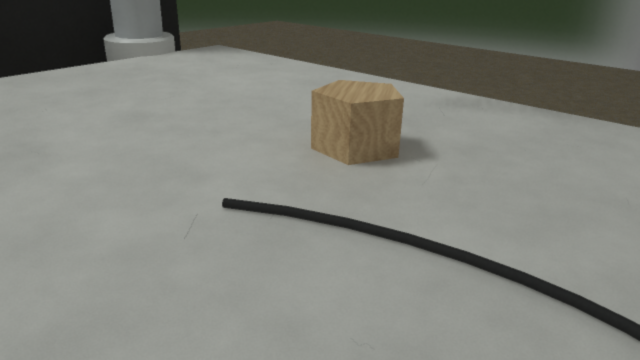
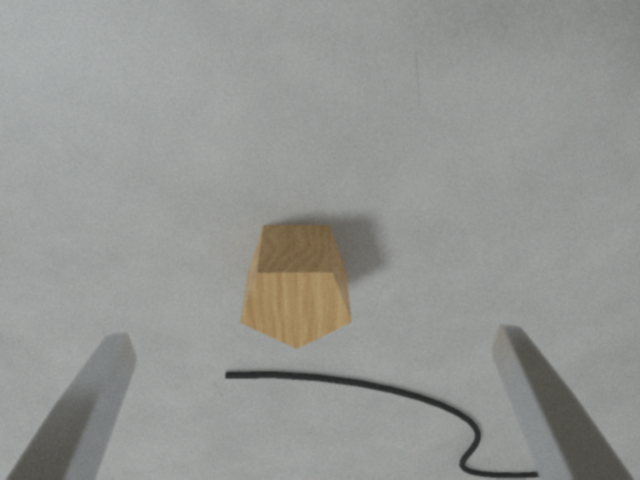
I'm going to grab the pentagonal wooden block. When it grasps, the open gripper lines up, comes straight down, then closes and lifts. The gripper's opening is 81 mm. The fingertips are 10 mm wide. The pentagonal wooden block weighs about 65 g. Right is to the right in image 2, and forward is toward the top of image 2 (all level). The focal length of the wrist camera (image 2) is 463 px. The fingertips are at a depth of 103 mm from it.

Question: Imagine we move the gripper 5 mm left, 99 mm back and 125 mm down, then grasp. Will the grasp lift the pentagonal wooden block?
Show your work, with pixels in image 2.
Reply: Open fingertips: (232, 288) and (375, 285)
Their height above the table: 28 mm
Way in: clear.
The fingers overlap it by 15 mm from their tips.
Width at the pads: 57 mm
Once gripped, the pads press on it about 20° from head-on.
Weight: about 65 g
Center of mass: (296, 283), 3 mm horizontally from the middle of where it's gripped
The pads can hold that.
Answer: Yes.

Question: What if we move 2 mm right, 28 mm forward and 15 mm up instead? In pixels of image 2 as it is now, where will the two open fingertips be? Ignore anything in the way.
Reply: (73, 303) and (576, 293)

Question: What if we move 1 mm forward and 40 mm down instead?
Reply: (172, 232) and (451, 227)

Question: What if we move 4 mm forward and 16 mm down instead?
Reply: (147, 281) and (478, 275)

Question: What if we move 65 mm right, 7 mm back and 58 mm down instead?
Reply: (384, 218) and (624, 214)

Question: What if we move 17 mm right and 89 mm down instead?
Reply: (248, 159) and (463, 156)

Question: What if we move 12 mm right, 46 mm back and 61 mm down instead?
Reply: (241, 300) and (449, 296)
